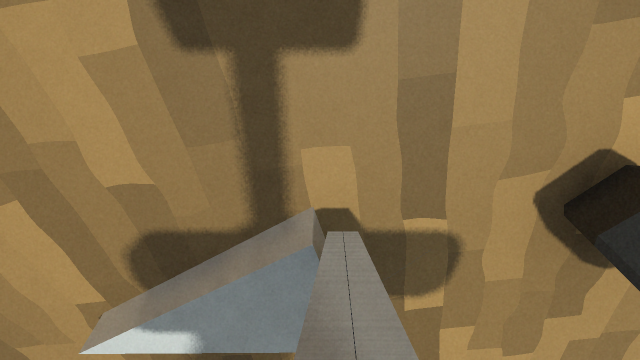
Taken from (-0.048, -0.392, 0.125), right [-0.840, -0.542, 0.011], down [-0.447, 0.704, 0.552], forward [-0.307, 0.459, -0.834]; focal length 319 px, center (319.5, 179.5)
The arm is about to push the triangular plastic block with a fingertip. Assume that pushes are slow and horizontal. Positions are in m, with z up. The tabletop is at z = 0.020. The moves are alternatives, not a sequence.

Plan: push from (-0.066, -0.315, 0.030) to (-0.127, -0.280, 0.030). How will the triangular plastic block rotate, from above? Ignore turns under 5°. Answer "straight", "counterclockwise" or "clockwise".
clockwise

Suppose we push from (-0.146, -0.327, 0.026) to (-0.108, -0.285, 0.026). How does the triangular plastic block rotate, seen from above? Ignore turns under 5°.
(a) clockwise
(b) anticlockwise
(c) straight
c
